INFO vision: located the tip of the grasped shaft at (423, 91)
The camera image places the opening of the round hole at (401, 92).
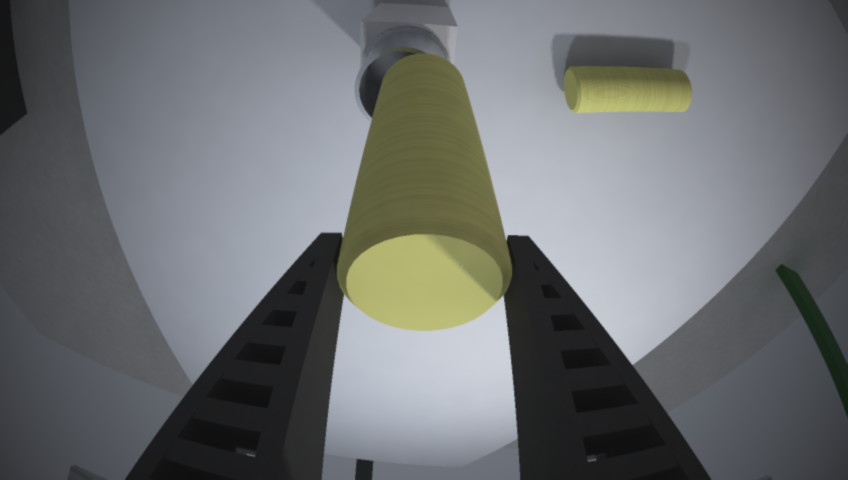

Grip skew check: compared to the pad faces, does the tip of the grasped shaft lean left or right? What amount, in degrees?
1° left
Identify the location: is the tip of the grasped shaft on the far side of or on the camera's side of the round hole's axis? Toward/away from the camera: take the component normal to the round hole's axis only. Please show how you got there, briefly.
Tip at (423, 91), round hole at (401, 92)
Gap along the axis ≈ 0.5 mm
Pushed straight in, it lands at (423, 91)
Its miss has a component of 3.1 px towards the camera
Scale that way ≈ 2.41 px/mm
Offset = 3.1 / 2.41 = 1.3 mm
Final answer: Camera's side
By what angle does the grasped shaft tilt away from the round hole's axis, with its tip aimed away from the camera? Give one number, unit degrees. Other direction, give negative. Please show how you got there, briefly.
If it were straight, the grasped shaft would be seen about 20° from end-on
It's seen about 21° from end-on
Its rear end leans 21 - 20 = 1° away from the camera, so its tip points towards the camera
Final answer: -1
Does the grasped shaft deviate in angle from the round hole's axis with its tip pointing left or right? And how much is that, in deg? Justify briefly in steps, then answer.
Tip at (423, 91)
50 mm back along its center line: (423, 161)
If it were straight, that would be at (420, 158)
The difference has a component of 3.4 px right
At about 3.82 px/mm, that's 3.4 / 3.82 = 0.9 mm
Its rear end leans asin(0.9 / 50) = 1° that way, so its tip points left
Final answer: 1° left
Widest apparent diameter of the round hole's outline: 85 px
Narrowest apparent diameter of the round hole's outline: 78 px
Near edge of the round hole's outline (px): (405, 51)
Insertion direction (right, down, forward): [0.01, -0.69, 0.72]
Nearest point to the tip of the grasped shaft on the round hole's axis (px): (401, 92)
